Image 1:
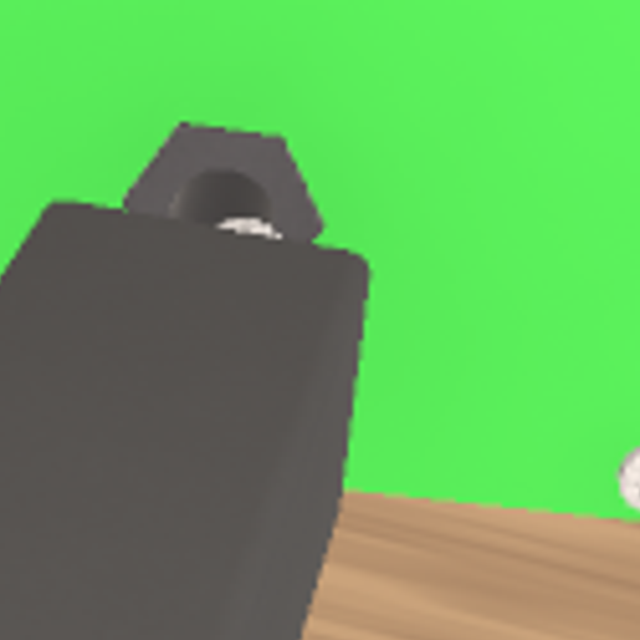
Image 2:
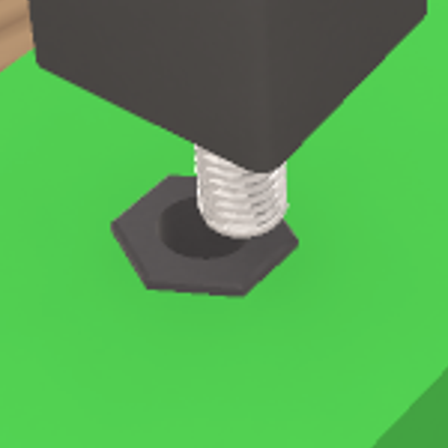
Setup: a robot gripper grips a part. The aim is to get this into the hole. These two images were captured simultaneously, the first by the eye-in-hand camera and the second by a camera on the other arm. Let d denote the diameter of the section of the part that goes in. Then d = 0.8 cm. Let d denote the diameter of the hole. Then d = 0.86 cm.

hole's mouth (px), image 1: [223, 217]
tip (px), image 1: [247, 259]
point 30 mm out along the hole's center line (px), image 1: [194, 385]
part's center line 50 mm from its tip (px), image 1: [98, 592]
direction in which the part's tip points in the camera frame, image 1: [0.04, -0.56, 0.83]
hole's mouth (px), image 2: [204, 227]
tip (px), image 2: [243, 207]
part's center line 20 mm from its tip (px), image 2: [233, 34]
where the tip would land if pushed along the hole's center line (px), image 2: [242, 225]
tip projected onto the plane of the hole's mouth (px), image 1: [248, 249]
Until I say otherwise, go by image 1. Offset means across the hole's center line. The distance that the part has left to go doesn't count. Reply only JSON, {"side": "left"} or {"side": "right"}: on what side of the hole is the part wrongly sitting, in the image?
{"side": "right"}
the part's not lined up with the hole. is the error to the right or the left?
to the right
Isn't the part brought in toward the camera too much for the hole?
No
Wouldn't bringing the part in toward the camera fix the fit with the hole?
Yes
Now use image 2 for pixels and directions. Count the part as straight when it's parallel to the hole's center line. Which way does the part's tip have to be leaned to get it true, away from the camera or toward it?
Toward
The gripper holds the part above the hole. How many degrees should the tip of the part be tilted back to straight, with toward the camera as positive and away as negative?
+6°
